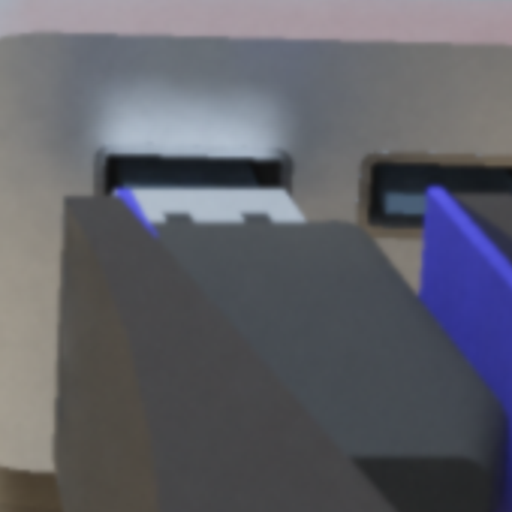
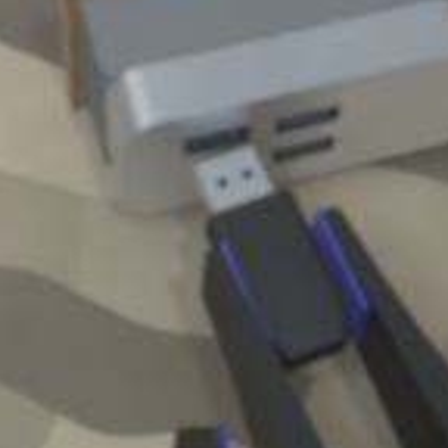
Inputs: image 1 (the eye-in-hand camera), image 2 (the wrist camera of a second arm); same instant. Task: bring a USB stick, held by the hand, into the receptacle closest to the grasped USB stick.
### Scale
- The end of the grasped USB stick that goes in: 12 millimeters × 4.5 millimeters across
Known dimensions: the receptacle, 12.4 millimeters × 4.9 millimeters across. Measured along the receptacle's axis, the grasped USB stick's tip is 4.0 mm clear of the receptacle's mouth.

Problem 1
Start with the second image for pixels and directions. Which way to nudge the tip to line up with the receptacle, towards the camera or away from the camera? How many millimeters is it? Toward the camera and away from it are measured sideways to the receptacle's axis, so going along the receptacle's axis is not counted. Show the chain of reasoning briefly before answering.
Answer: The second image: tip at (222, 160), receptacle at (216, 140)
The first image: tip at (197, 218), receptacle at (192, 188)
Let g be the gap along the axis, d the offset away from the second image's camera, and s the offset to the right in the second image
s ≈ -0.2 mm
In the second image it looks 3.9 mm out along the axis: 0.87 g + 0.5 d = 3.9
In the first image it looks 2.1 mm out along the axis: 0.32 g + 0.94 d + 0.12 s = 2.1
Solving: g = 4.0 mm, d = 0.9 mm
So: Towards, 0.9 mm
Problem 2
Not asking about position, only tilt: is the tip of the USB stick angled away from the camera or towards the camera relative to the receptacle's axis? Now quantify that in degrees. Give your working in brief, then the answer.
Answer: Tip at (222, 160)
30 mm back along its center line: (285, 290)
If it were straight, that would be at (268, 293)
The difference has a component of 3.9 px away from the camera
At about 2.27 px/mm, that's 3.9 / 2.27 = 1.7 mm
Its back end leans asin(1.7 / 30) = 3° that way, so its tip points towards the camera
So: Towards, 3°
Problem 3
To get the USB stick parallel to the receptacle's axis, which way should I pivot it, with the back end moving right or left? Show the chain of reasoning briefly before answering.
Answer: Tip at (222, 160)
30 mm back along its center line: (285, 290)
If it were straight, that would be at (268, 293)
The difference has a component of 17.3 px right
At about 5.4 px/mm, that's 17.3 / 5.4 = 3.2 mm
Its back end leans asin(3.2 / 30) = 6° that way, so its tip points left
So: Left
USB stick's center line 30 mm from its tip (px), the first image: (308, 399)
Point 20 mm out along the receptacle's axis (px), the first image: (223, 285)
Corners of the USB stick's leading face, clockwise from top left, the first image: (113, 188), (284, 188), (281, 248), (110, 248)
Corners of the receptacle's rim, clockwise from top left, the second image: (186, 141), (248, 126), (246, 140), (185, 154)
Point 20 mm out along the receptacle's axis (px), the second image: (246, 227)
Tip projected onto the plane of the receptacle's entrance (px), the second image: (216, 143)
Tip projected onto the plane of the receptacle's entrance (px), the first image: (191, 200)
